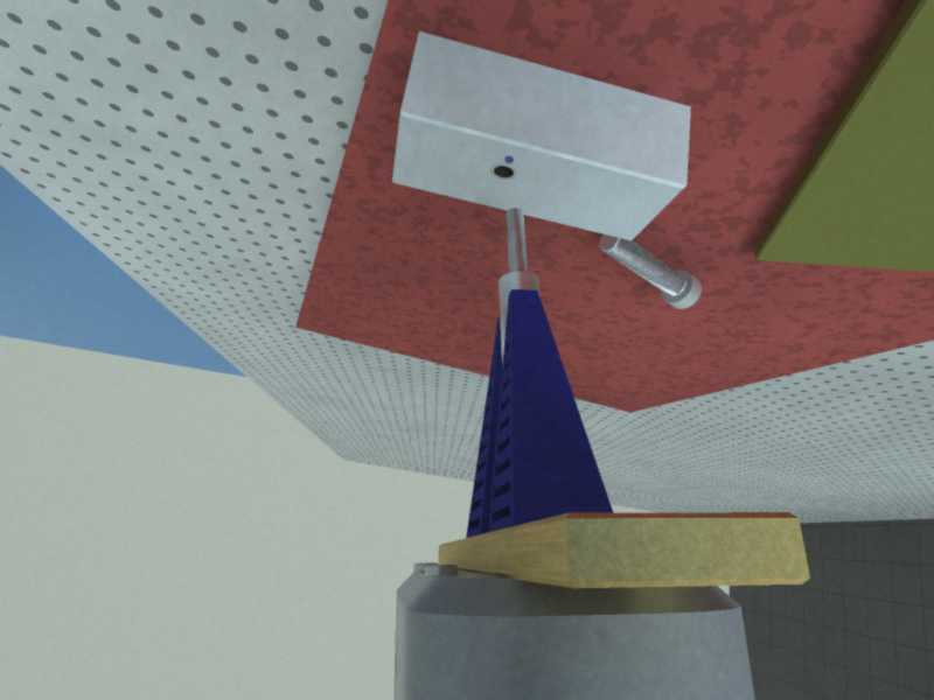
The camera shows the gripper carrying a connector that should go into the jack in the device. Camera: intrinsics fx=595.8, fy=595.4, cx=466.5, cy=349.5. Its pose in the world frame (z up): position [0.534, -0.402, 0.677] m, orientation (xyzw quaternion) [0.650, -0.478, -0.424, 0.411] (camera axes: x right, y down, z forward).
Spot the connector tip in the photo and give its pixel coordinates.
(514, 211)
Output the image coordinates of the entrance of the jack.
(503, 171)
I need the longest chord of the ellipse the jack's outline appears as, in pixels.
20
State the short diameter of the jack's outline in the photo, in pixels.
12
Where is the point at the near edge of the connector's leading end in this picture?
(515, 207)
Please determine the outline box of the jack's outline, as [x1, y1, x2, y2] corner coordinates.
[493, 165, 513, 177]
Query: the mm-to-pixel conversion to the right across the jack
4.4
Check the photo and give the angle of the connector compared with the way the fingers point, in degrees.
3
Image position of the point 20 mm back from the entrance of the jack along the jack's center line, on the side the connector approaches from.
(490, 250)
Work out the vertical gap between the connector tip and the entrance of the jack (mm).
8
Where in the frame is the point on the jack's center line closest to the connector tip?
(498, 204)
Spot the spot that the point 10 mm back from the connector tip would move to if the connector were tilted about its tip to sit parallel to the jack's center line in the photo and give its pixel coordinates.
(508, 250)
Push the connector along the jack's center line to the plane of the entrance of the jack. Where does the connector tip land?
(519, 178)
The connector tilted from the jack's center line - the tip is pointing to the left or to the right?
Left
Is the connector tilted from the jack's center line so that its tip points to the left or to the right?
Left
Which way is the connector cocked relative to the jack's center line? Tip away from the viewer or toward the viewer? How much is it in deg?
5° away
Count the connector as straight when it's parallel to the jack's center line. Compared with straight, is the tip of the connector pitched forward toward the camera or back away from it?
The tip is pitched back away from the camera.
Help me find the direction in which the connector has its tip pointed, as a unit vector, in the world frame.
[-0.11, 0.16, -0.98]
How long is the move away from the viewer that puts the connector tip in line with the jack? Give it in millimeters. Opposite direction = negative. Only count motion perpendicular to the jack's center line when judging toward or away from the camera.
-2
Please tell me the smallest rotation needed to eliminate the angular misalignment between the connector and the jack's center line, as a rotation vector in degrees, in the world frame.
[-9, -7, 0]
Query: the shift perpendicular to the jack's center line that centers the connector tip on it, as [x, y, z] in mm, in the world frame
[1.1, 4.0, 0.0]
